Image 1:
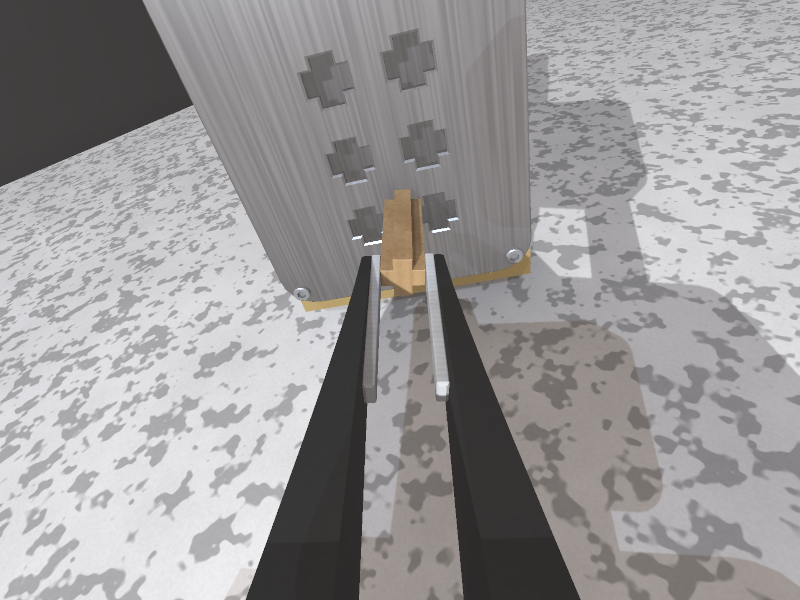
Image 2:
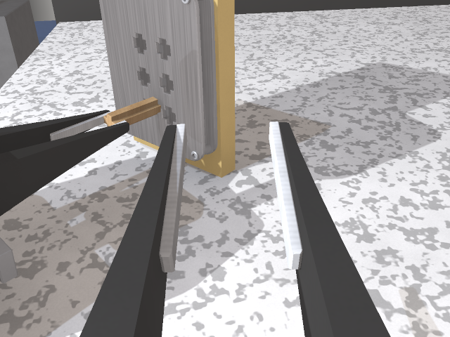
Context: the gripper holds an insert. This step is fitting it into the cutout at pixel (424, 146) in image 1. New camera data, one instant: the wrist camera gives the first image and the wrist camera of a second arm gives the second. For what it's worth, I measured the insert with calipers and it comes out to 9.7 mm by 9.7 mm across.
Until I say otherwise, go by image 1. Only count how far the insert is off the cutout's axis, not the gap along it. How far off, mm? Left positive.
6.8 mm
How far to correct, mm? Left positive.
-6.8 mm
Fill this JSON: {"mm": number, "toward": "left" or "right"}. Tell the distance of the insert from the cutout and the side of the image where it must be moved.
{"mm": 6.8, "toward": "right"}
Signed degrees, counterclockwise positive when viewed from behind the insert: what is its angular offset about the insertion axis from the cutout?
-11
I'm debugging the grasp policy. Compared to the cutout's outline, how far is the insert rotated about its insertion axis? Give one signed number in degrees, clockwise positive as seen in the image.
11°
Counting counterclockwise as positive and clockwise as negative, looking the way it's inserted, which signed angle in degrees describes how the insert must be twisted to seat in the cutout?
11°
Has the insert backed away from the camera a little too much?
Yes
